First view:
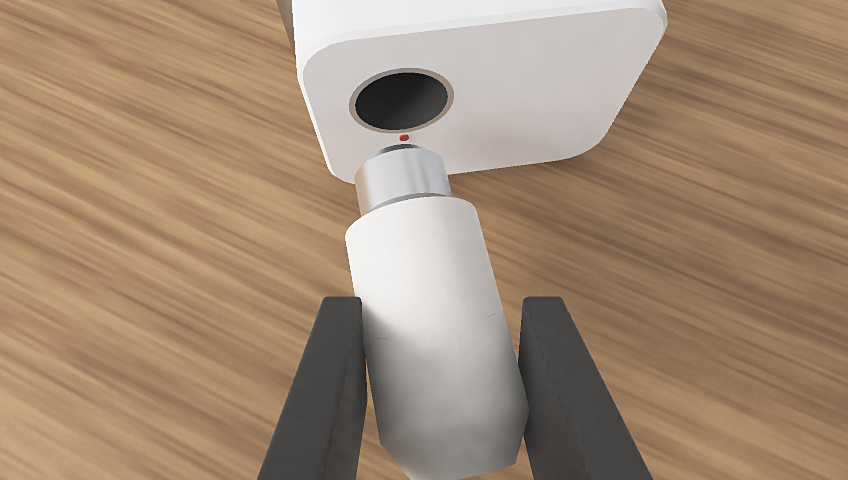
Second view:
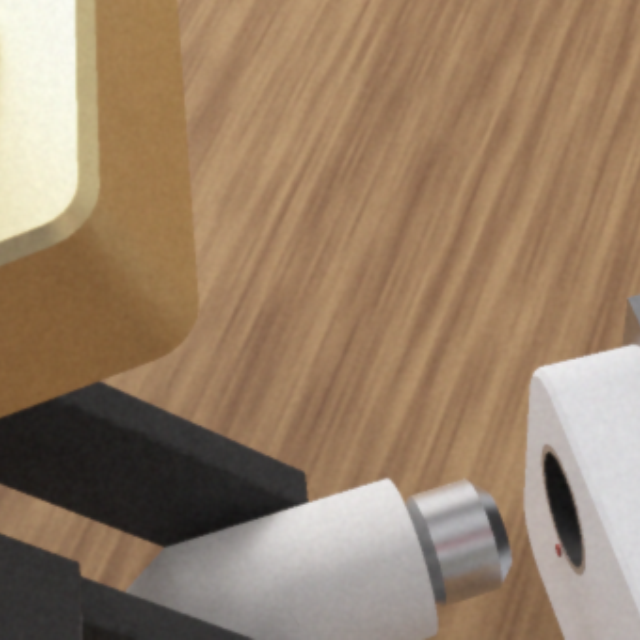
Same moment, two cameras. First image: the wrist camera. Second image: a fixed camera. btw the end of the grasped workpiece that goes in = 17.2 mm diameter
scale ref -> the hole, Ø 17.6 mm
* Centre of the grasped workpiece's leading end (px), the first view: [397, 161]
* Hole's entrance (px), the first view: [401, 103]
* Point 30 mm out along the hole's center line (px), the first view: [424, 250]
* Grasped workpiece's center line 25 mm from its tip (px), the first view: [424, 285]
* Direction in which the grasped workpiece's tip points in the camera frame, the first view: [-0.21, -0.91, 0.35]
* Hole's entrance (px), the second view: [563, 509]
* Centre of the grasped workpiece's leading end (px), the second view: [497, 528]
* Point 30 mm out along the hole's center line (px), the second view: [370, 558]
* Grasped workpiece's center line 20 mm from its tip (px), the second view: [372, 568]
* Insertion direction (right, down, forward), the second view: [0.96, -0.21, 0.16]
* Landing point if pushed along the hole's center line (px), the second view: [556, 513]
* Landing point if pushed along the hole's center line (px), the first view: [390, 119]
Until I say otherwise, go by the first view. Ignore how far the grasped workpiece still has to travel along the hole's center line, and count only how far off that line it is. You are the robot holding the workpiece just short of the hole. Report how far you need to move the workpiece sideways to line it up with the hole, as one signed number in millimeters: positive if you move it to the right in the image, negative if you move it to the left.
+2.5 mm
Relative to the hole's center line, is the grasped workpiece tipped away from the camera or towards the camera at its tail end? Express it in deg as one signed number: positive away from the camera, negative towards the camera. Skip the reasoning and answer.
1
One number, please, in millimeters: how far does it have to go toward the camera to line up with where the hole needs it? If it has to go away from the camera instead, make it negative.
+4.7 mm
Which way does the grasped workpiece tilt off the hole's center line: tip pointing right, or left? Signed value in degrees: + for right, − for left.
-4
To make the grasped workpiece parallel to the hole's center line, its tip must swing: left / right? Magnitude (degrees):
4 degrees right
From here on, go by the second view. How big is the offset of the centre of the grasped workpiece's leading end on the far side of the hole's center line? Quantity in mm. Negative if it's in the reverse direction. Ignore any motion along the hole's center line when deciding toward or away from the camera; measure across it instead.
5.3
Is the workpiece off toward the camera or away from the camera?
away from the camera
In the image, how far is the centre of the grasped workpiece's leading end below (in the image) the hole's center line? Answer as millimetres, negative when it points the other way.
0.4
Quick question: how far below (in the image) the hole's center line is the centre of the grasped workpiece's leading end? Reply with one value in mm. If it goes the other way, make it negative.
0.4
